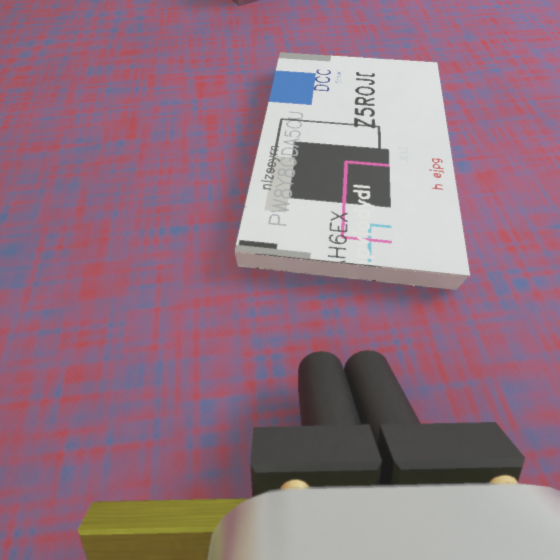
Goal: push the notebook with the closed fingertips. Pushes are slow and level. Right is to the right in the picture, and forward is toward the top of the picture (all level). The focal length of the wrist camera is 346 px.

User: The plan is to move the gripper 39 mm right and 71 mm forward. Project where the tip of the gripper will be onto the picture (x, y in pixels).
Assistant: (421, 199)

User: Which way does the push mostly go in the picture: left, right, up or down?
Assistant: up

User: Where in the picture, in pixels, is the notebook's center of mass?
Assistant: (352, 149)

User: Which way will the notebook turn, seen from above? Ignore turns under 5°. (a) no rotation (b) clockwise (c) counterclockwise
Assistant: c
